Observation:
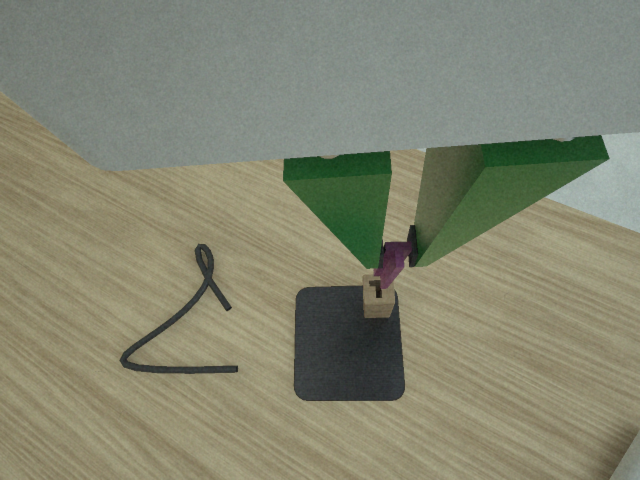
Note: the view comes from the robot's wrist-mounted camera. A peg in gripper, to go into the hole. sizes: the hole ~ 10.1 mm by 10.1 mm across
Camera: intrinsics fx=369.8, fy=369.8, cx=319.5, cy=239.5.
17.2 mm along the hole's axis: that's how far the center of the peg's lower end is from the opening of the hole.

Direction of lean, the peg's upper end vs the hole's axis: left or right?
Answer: Right
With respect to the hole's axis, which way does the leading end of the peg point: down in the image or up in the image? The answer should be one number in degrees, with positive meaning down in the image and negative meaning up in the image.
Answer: -5
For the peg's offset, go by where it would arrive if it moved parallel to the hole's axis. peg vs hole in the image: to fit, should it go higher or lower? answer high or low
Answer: low
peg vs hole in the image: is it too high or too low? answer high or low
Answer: high
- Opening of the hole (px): (378, 288)
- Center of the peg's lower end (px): (383, 279)
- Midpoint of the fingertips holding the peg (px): (394, 254)
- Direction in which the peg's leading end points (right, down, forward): [0.05, 0.27, 0.96]
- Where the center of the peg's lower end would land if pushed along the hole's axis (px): (381, 287)
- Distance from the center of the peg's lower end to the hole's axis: 2.1 mm
